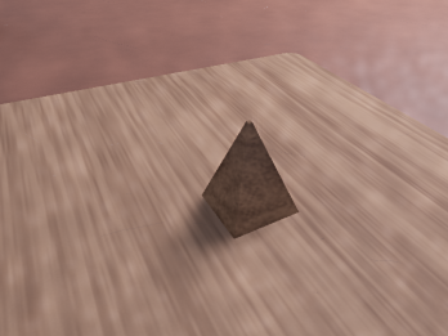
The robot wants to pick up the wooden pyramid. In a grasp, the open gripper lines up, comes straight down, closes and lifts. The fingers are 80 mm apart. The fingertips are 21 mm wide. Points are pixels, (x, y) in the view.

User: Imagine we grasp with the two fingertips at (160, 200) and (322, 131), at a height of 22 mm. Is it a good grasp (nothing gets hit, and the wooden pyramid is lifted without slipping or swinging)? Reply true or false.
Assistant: true
